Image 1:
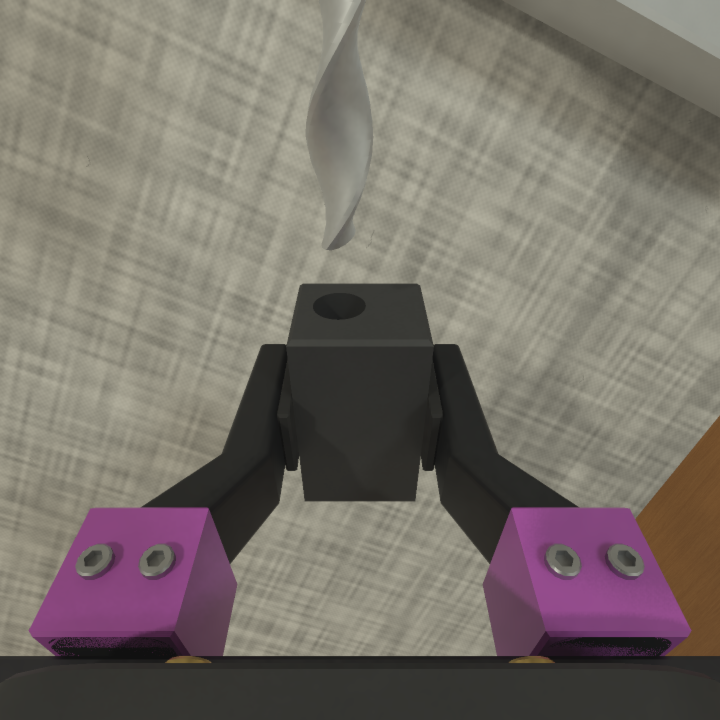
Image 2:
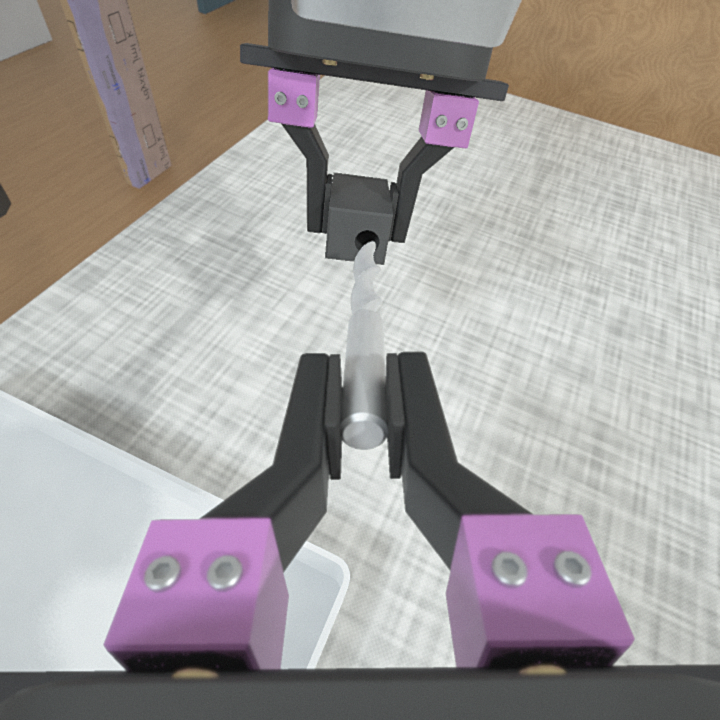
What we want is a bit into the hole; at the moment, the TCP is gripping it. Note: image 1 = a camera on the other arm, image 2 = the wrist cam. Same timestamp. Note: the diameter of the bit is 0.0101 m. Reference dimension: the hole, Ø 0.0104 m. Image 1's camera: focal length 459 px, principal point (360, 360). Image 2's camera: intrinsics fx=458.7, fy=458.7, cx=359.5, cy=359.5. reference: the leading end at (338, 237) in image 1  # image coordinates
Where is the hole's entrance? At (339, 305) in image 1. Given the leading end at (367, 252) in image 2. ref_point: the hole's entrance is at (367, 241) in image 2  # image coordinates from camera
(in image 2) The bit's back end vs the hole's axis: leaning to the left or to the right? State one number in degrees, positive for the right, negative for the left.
-1.2

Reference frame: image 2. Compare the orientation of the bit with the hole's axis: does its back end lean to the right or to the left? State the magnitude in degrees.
Left, 1.2°

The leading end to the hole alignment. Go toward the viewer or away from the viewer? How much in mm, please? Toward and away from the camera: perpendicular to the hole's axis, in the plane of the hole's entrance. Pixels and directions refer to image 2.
Away, 2.4 mm

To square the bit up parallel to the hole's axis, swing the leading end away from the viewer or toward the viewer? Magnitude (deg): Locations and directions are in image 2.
Toward, 5.5°
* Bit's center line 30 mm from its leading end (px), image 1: (340, 23)
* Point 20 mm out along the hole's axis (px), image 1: (336, 203)
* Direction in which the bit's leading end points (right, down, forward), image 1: [-0.04, 0.74, 0.67]
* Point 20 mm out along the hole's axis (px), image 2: (367, 264)
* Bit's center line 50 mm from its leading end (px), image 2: (366, 312)
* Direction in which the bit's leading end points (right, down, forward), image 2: [0.02, -0.55, 0.83]
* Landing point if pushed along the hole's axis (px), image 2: (366, 236)
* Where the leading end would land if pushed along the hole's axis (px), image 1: (341, 311)
